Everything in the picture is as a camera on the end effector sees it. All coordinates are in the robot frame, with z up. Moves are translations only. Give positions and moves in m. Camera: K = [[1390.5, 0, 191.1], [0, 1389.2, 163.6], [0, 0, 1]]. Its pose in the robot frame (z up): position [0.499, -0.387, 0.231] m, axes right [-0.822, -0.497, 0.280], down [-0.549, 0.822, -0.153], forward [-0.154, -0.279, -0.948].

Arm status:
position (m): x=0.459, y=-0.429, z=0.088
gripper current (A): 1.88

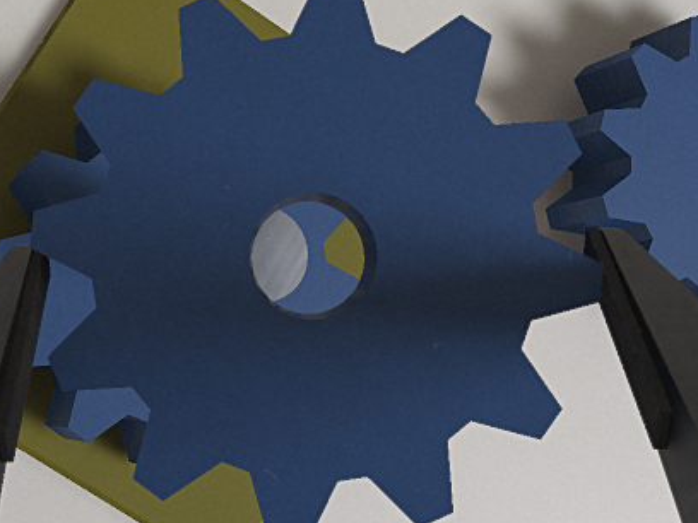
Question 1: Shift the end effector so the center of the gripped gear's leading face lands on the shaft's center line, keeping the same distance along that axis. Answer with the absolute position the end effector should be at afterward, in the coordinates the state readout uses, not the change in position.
x=0.459, y=-0.431, z=0.088

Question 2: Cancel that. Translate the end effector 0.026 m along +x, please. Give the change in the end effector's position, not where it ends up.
x=0.026, y=0.000, z=0.000
